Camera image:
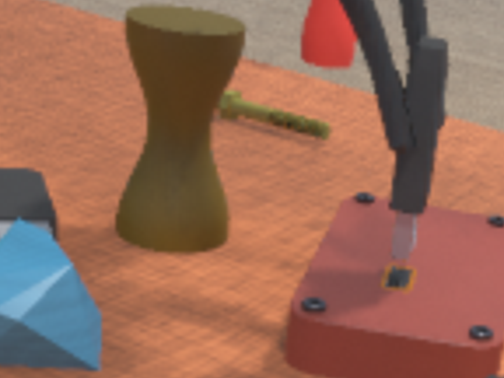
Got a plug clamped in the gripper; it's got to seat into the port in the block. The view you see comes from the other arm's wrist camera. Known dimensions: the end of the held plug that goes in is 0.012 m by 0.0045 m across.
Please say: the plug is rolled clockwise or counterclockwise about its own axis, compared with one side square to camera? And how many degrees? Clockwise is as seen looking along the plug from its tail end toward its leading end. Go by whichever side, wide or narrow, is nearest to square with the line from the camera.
Unclear from this view: somewhere between 13 degrees clockwise and 19 degrees counterclockwise. A closer look or another angle would help.
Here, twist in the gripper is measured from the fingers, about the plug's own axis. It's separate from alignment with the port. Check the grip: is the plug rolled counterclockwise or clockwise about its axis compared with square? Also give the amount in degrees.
Can't tell exactly from this view: probably between 2 degrees clockwise and 29 degrees counterclockwise. A closer look or another angle would help.
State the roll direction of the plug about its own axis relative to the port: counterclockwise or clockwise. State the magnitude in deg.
Unclear from this view: probably between 25 degrees clockwise and 7 degrees counterclockwise. A closer look or another angle would help.
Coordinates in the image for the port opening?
[398, 278]
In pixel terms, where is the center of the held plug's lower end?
[402, 250]
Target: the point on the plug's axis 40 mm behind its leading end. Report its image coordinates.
[426, 82]
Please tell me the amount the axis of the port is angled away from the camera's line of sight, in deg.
67 degrees
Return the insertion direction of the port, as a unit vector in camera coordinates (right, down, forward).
[-0.17, 0.91, 0.38]
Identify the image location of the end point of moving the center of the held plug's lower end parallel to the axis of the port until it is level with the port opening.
[398, 278]
